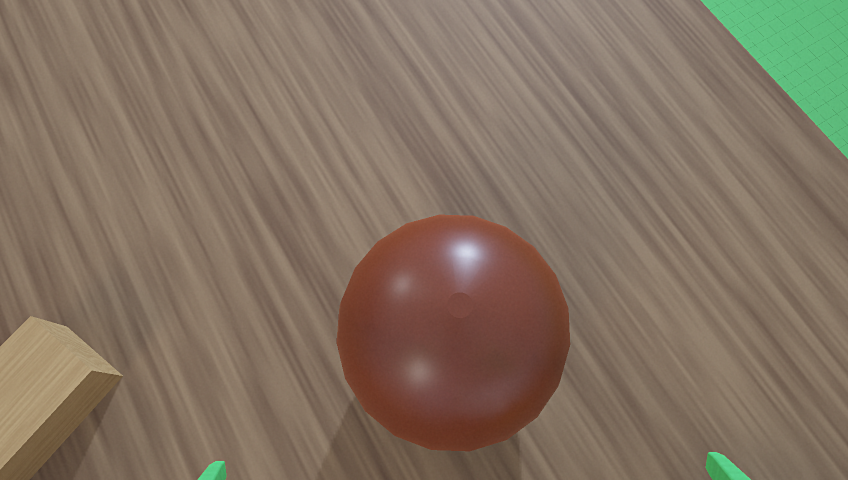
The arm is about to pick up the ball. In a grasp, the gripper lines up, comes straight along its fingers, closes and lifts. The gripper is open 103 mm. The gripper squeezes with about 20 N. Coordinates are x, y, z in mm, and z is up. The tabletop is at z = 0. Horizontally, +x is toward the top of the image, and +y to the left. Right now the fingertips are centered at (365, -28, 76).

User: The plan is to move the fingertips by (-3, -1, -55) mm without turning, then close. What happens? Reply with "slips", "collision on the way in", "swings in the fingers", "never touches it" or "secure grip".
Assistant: never touches it

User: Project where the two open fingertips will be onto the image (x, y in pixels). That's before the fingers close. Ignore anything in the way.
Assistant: (287, 466) and (624, 460)
